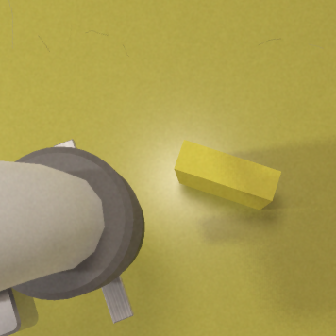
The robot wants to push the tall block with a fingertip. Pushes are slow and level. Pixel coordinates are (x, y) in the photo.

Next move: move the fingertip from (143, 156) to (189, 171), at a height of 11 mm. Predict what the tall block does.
It slides along with almost no turn.

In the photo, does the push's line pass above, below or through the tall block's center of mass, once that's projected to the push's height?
Through it

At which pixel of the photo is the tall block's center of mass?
(225, 178)

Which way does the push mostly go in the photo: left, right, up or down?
right
